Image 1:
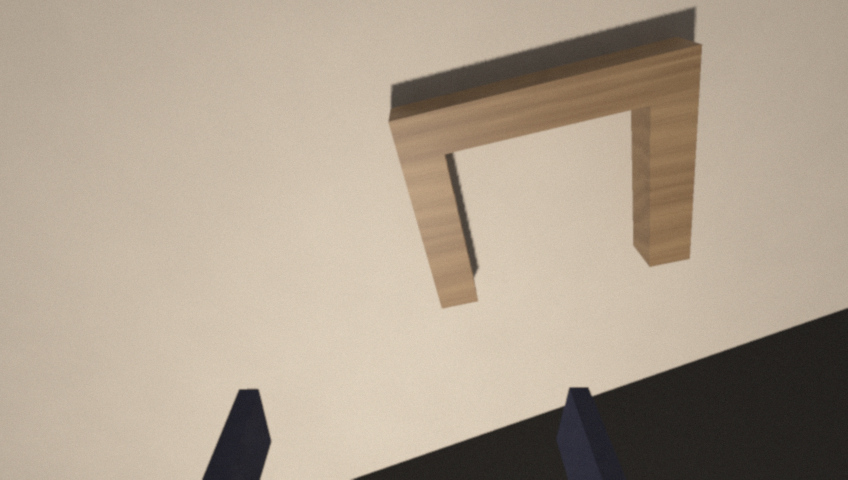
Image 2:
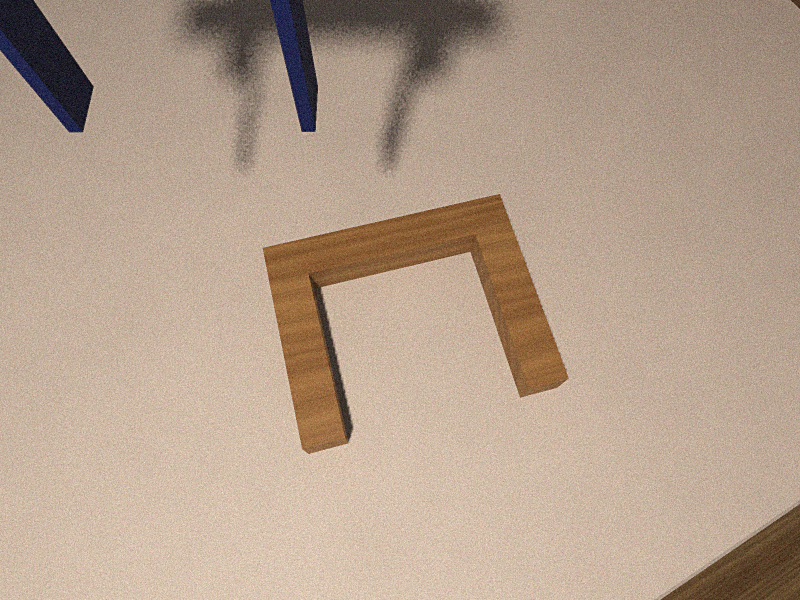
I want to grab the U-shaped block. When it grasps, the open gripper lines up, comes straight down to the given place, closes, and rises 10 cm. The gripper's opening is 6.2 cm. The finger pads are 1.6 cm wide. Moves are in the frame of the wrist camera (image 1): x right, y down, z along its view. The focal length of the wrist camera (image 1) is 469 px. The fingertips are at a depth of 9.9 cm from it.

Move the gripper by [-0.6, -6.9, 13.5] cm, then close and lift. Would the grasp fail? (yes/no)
no
